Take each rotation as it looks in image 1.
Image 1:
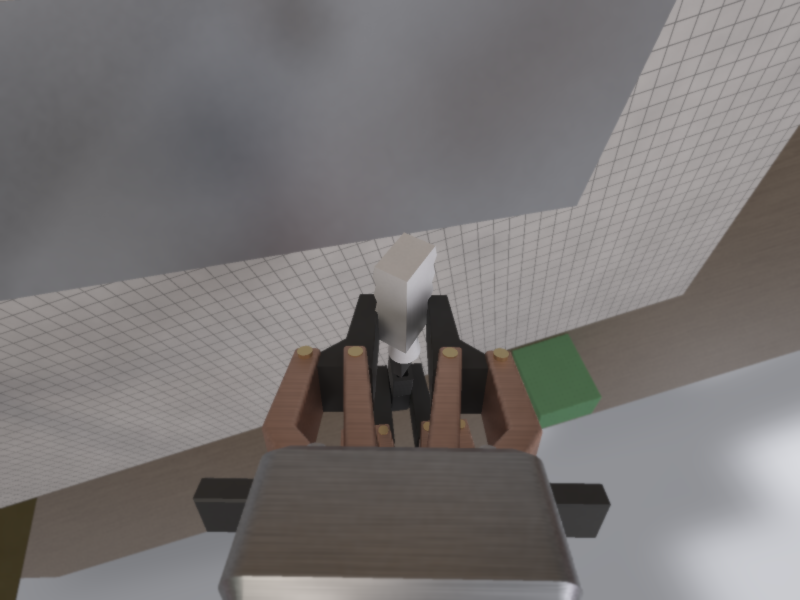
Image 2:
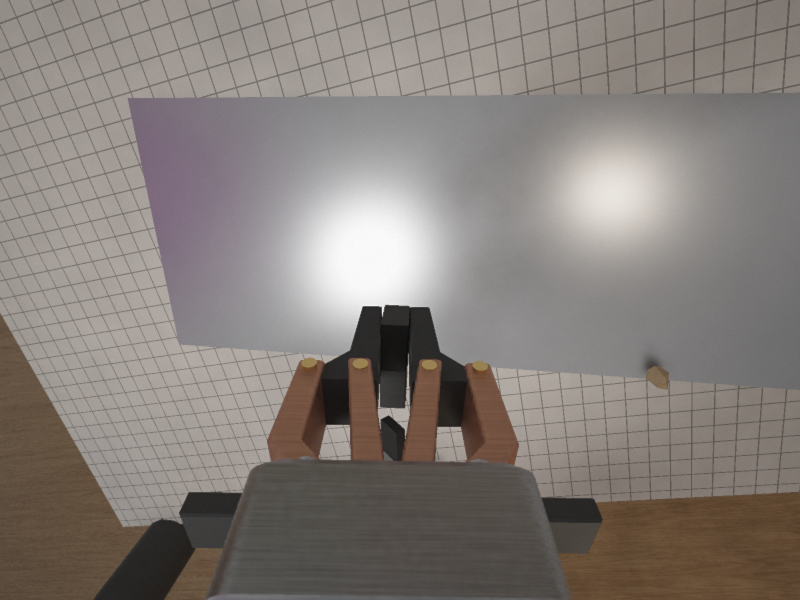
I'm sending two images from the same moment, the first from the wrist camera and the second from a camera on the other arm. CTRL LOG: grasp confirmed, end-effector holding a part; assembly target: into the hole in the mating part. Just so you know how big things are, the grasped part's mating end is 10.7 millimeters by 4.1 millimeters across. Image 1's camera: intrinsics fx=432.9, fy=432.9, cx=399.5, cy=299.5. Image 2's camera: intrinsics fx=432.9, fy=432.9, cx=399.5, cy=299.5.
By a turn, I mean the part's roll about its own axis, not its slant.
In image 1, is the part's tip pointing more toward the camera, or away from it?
Away

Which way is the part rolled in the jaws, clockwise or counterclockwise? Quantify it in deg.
31 degrees clockwise
